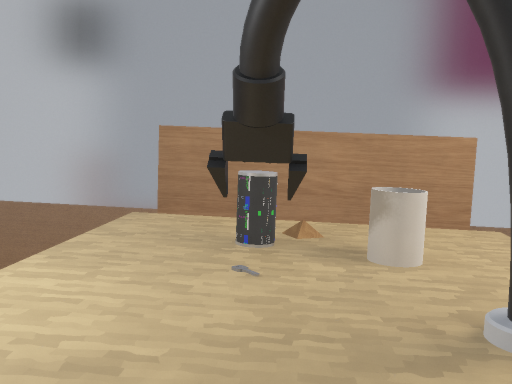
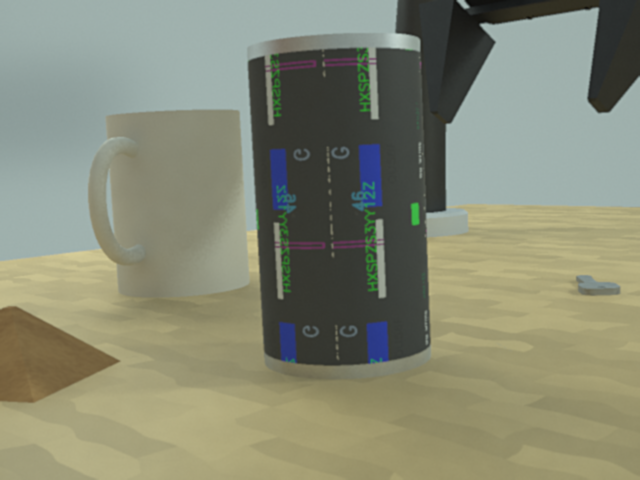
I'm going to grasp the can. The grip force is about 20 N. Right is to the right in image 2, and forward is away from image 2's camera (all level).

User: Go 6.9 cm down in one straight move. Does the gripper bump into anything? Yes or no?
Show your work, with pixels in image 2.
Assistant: Path of the gripper's tip: [513, 113] to [516, 253]
Height above the table: 9.5 cm to 2.6 cm
Nothing is in the way.
Answer: No
